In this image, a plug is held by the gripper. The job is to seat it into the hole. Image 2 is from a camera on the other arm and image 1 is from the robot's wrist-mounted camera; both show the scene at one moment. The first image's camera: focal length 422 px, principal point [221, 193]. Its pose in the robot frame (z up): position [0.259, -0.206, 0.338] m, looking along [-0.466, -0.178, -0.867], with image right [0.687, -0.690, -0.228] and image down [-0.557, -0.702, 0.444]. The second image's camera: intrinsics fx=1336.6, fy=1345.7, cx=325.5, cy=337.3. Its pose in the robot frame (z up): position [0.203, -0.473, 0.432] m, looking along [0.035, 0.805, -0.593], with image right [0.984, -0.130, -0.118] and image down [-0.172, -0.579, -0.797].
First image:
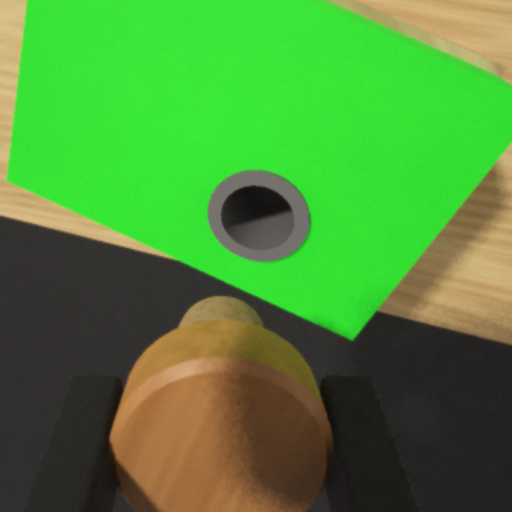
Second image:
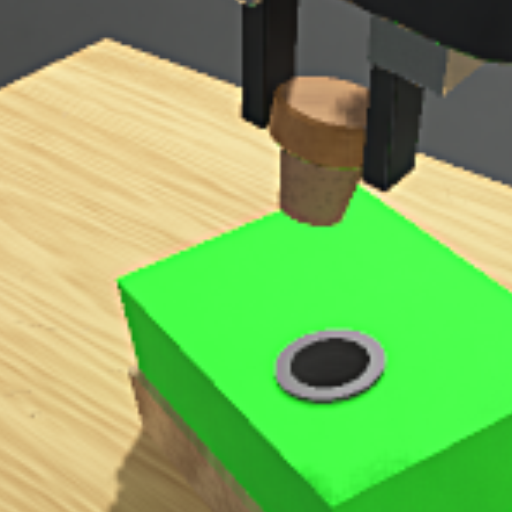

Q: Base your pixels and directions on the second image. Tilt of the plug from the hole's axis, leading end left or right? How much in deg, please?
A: 19° left
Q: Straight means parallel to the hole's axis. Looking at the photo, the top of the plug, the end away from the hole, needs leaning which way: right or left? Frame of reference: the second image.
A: left
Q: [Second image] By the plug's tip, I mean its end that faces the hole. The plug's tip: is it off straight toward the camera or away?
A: Toward, by 2°.
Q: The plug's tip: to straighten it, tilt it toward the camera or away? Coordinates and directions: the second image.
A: Away, by 2°.
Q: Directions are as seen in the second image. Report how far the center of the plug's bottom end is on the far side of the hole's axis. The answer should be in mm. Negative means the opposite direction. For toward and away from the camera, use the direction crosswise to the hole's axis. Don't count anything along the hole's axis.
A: 0.5
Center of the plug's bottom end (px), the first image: [221, 335]
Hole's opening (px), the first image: [256, 219]
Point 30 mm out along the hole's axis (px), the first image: [231, 300]
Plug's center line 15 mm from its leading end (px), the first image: [221, 400]
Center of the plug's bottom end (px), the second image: [311, 209]
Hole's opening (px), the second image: [329, 362]
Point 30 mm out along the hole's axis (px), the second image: [313, 250]
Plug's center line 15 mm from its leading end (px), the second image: [326, 144]
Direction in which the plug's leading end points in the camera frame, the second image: [-0.21, 0.82, 0.54]
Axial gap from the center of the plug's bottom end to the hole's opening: 39.6 mm
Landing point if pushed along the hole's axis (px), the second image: [333, 360]
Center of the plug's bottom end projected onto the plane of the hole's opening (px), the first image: [258, 215]
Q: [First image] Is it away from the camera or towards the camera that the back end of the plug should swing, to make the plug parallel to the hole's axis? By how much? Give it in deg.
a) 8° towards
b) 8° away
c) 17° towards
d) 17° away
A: d
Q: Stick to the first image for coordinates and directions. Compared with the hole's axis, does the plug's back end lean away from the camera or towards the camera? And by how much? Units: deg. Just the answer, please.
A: 17° towards
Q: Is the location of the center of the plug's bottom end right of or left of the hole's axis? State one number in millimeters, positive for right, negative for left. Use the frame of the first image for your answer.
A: 0.1
